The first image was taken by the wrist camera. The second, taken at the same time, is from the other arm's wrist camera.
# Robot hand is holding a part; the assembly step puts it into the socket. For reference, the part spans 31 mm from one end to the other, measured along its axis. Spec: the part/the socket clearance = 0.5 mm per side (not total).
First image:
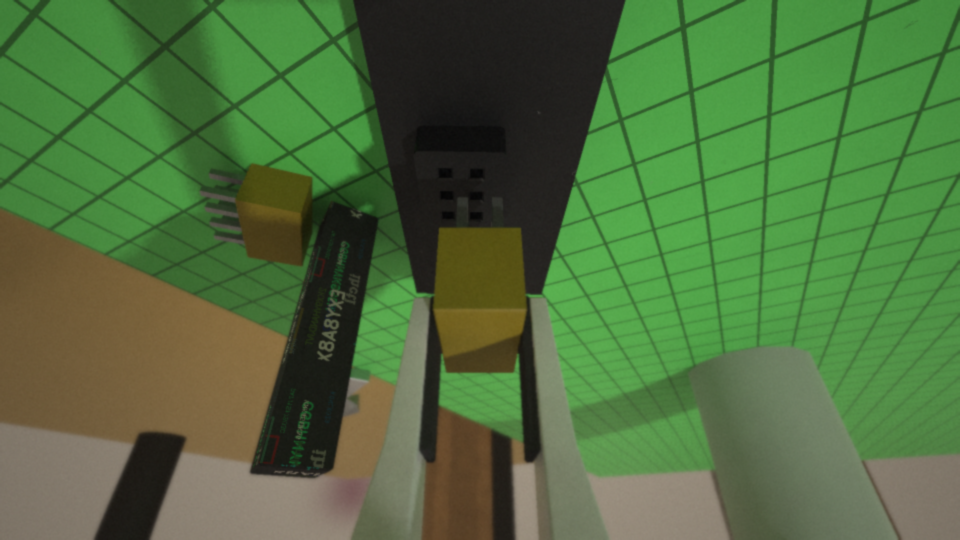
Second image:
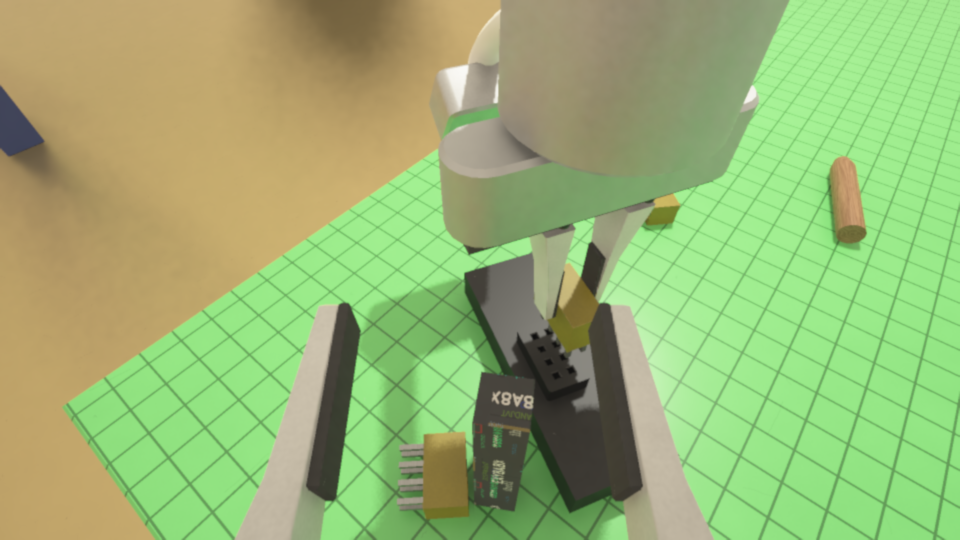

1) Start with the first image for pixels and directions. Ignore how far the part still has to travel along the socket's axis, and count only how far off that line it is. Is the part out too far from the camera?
No

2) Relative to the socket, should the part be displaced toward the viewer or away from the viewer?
Away from the viewer

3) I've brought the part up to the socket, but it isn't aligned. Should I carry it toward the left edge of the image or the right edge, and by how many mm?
The left edge, 5 mm
